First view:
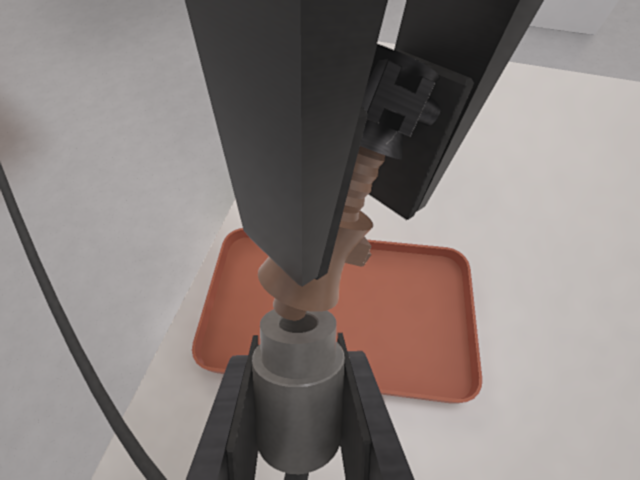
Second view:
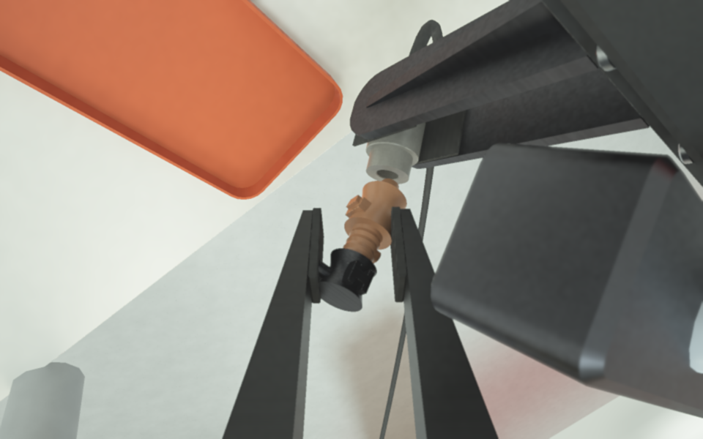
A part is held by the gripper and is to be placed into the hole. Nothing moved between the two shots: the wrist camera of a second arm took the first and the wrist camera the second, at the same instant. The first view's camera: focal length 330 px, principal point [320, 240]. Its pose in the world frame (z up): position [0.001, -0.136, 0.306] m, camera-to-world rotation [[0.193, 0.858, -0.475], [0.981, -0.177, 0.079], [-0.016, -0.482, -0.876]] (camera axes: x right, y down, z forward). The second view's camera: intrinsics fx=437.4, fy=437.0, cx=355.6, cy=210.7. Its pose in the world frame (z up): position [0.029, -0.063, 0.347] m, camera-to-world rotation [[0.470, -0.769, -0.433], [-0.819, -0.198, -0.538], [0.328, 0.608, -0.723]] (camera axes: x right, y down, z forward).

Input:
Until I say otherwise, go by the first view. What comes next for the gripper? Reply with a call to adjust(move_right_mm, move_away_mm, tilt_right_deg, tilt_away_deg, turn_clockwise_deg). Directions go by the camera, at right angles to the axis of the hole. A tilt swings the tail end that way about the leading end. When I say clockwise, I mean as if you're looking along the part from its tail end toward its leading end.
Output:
adjust(1.6, 0.4, -19, 9, 0)
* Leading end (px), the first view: [288, 309]
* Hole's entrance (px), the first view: [298, 321]
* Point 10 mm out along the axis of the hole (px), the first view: [298, 266]
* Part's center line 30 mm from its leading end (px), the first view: [361, 130]
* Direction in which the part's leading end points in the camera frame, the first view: [-0.35, 0.86, 0.38]
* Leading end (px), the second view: [390, 185]
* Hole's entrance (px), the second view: [387, 175]
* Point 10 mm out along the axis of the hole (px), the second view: [380, 206]
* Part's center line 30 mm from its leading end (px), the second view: [351, 268]
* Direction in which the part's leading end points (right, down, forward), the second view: [0.37, -0.73, 0.57]
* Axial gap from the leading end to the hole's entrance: 3 mm
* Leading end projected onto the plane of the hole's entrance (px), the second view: [392, 176]
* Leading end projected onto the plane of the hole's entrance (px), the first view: [289, 323]
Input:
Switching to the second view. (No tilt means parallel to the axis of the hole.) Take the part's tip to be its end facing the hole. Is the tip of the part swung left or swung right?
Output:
It's swung right.
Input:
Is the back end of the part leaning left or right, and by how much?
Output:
Left, 10°
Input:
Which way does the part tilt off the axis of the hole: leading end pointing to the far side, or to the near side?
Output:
Far side
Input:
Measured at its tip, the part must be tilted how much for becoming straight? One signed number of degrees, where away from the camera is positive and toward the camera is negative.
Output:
-19°
